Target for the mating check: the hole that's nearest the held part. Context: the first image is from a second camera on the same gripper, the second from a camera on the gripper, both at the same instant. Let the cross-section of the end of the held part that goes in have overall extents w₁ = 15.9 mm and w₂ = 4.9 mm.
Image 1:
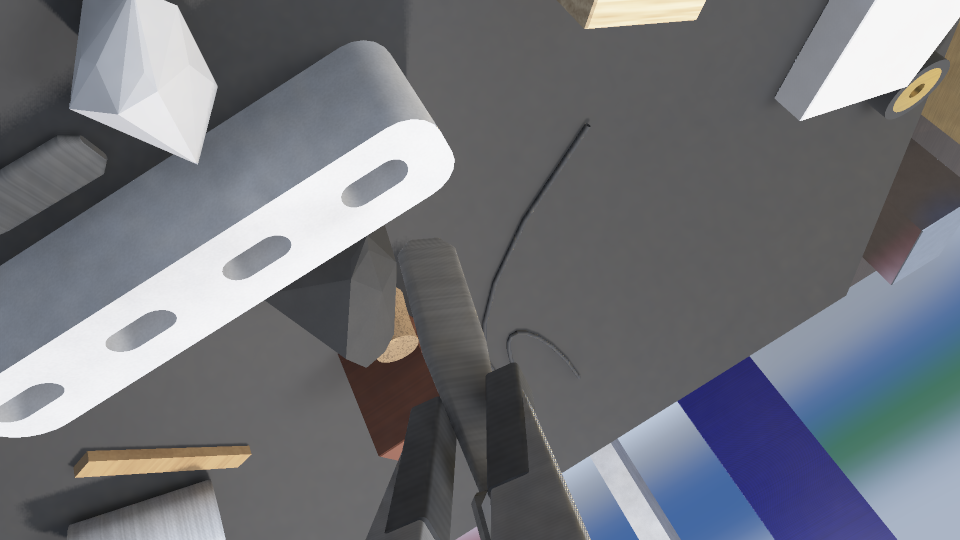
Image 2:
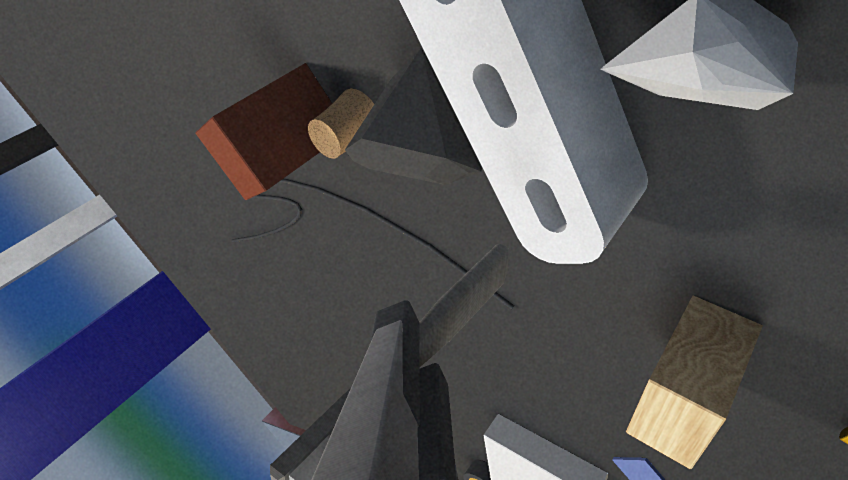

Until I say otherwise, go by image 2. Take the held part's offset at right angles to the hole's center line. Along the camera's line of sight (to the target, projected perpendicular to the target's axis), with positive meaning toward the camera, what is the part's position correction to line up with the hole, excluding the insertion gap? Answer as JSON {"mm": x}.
{"mm": 5}
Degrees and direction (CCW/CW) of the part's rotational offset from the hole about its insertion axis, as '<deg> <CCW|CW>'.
30 CW
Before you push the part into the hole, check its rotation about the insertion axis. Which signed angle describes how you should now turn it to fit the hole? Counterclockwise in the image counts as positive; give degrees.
+30°
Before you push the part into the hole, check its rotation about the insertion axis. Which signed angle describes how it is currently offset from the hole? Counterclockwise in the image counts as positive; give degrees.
-30°
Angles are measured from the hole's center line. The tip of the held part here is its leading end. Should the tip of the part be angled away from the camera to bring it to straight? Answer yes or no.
no
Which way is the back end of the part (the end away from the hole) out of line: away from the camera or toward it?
Toward it
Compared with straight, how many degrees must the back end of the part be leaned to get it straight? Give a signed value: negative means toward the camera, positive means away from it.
+11°
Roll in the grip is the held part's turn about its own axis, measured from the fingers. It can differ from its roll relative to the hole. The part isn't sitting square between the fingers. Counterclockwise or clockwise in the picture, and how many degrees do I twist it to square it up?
Counterclockwise, 31°
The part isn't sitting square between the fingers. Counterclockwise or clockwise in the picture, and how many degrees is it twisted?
Clockwise, 31°
